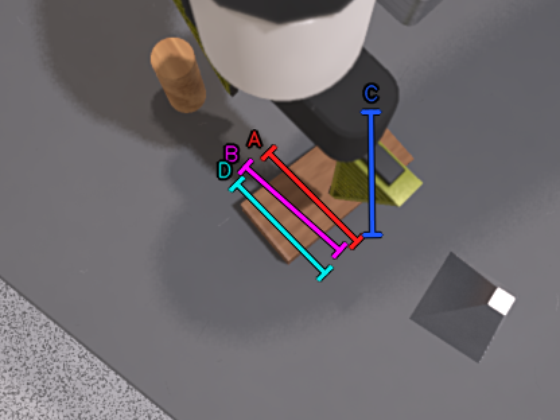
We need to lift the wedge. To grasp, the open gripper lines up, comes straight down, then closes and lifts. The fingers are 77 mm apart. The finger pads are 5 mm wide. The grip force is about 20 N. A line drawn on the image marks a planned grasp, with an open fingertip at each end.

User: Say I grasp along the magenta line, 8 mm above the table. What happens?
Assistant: It's held firmly, and lifts cleanly.
